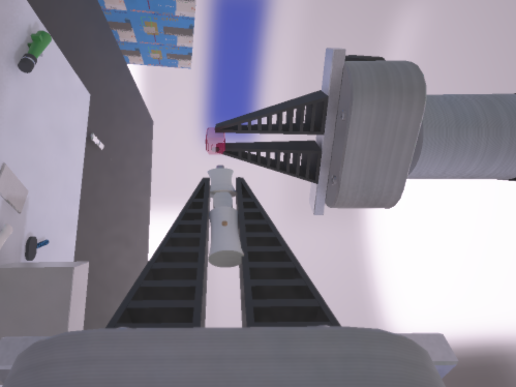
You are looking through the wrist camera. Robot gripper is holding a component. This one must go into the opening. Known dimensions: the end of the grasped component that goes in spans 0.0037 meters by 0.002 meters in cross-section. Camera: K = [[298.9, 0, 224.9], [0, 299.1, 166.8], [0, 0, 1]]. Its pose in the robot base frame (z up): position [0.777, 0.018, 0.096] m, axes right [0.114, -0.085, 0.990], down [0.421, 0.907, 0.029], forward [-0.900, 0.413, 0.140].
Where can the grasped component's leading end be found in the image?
[220, 167]
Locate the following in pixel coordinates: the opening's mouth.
[215, 149]
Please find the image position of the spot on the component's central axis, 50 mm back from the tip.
[225, 238]
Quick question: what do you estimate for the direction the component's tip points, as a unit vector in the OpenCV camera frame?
[-0.04, -0.41, 0.91]
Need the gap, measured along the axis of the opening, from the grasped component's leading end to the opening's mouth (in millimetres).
21 mm
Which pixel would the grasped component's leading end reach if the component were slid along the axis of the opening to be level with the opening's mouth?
[219, 149]
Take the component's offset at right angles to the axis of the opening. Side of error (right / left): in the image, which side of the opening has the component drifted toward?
Right
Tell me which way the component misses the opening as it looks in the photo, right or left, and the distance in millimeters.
Right, 2 millimeters
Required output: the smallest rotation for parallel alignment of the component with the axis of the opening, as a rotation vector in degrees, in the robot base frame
[0, 1, 0]
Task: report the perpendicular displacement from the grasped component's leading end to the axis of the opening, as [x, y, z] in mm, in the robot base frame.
[-0.2, 0.1, -2.3]
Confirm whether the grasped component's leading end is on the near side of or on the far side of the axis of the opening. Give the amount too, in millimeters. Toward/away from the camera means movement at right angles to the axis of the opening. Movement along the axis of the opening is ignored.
0 mm
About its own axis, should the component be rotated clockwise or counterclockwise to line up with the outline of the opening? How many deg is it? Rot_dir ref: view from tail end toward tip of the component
Can't tell exactly from this view: probably between 26 degrees clockwise and 9 degrees counterclockwise. A closer look or another angle would help.
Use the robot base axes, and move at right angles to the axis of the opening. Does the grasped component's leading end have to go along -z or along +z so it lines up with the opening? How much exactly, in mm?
-z, 2 mm
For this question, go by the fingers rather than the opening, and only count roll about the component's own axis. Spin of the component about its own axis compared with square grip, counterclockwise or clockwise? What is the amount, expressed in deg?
Can't tell exactly from this view: probably between 30 degrees clockwise and 5 degrees counterclockwise. I'd look again from closer, or from another side.
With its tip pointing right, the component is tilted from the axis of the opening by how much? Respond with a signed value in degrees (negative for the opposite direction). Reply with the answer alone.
-1
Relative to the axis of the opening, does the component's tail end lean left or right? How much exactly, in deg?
Right, 1 degree
